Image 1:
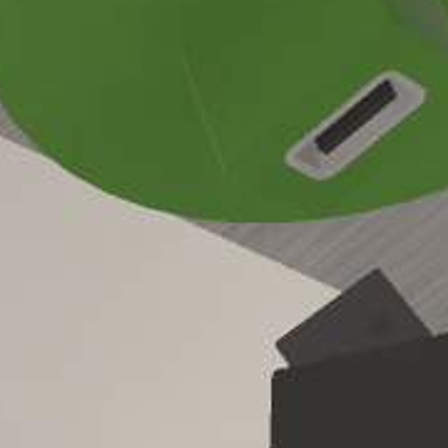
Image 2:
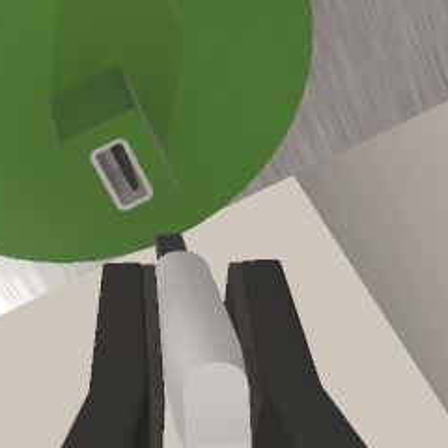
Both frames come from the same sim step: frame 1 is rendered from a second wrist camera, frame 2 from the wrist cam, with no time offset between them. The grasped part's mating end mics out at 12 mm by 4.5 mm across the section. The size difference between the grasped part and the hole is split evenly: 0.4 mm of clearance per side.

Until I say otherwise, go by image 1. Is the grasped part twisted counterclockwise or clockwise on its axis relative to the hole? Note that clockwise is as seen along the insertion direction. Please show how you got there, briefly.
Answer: Across its tip, its midline runs from x=280, y=354 to x=383, y=277
Matched to the hole, that would run from x=292, y=363 to x=372, y=267
So it's rolled about 22° clockwise
Final answer: Clockwise
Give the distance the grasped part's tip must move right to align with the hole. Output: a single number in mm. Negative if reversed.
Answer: 9.3
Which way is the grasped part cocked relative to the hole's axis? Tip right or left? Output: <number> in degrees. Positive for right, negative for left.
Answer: -13
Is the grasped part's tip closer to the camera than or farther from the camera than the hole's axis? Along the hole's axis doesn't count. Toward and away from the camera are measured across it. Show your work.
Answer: Image 1: tip at x=332, y=315, hole at x=355, y=126
Image 2: tip at x=170, y=266, hole at x=122, y=175
Let g be the gap along the axis, d the offset away from image 1's camera, and s the offset to the right in image 1
s ≈ -9.3 mm
In image 1 it looks 15.1 mm out along the axis: 0.79 g + 0.61 d + 0.02 s = 15.1
In image 2 it looks 3.2 mm across the axis (right is positive): 0.96 d + 0.27 s = 3.2
Solving: g = 14.8 mm, d = 5.9 mm
Final answer: Farther
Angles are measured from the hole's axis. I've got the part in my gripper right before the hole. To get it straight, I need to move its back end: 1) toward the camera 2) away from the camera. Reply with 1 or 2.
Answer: 2
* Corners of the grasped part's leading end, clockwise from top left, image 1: x=272, y=341, x=376, y=265, x=390, y=290, x=288, y=366
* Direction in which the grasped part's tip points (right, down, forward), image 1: [-0.47, -0.46, 0.75]
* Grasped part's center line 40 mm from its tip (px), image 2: x=216, y=414
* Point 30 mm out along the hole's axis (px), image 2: x=156, y=285
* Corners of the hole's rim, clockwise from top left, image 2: x=94, y=155, x=121, y=142, x=148, y=194, x=123, y=206
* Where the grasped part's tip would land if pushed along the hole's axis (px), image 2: x=152, y=214
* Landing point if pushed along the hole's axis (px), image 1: x=285, y=196
